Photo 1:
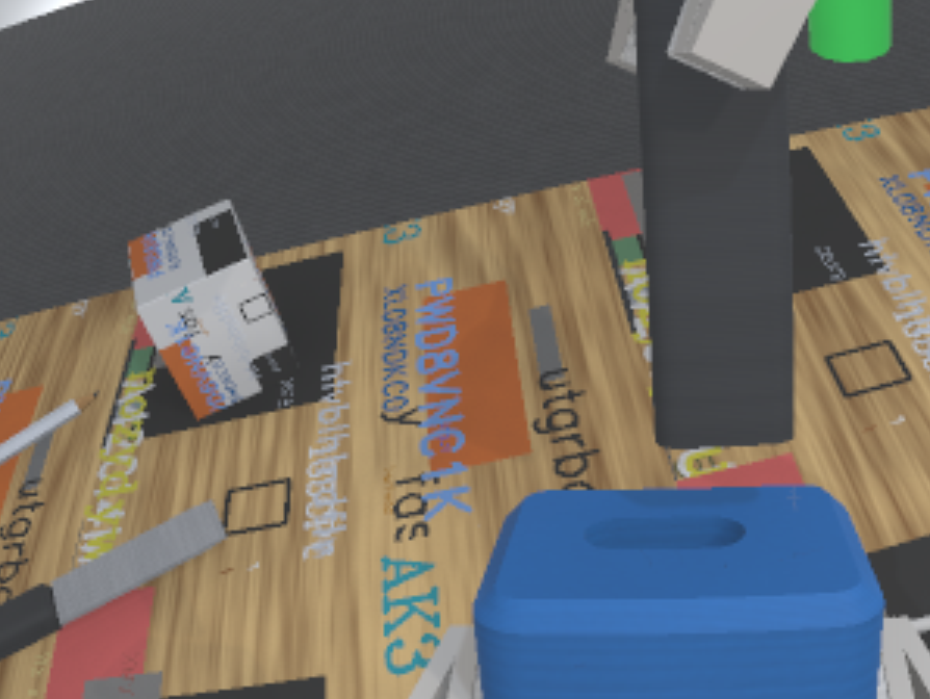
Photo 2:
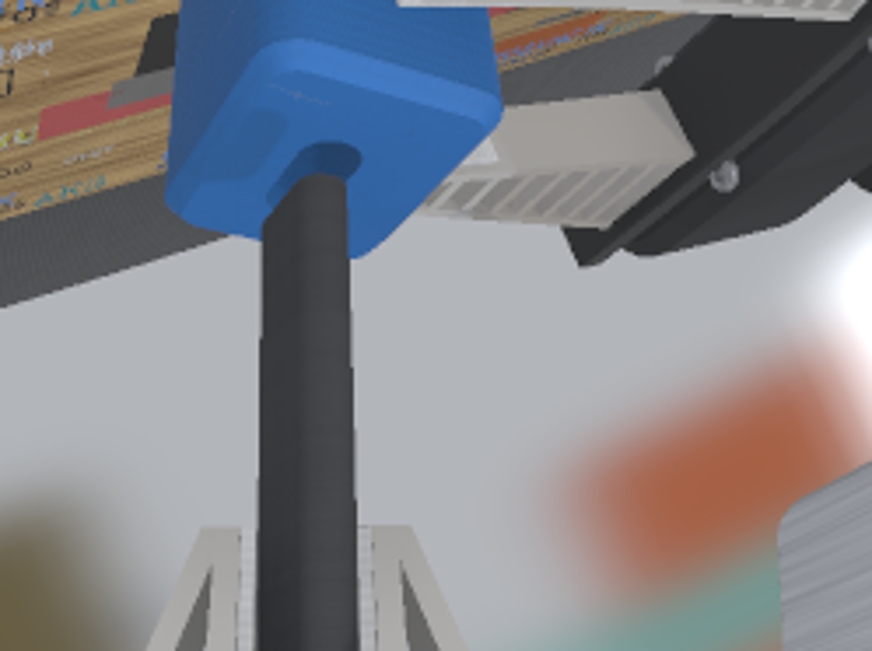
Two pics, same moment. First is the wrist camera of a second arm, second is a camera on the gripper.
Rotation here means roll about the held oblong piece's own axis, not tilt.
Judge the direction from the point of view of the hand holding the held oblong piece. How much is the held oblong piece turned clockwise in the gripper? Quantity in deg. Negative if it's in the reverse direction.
24

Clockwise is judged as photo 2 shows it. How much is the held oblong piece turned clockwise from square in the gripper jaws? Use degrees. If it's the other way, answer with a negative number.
24

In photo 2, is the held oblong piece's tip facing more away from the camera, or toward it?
Away

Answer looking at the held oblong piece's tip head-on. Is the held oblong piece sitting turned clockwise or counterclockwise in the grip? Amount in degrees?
24° counterclockwise
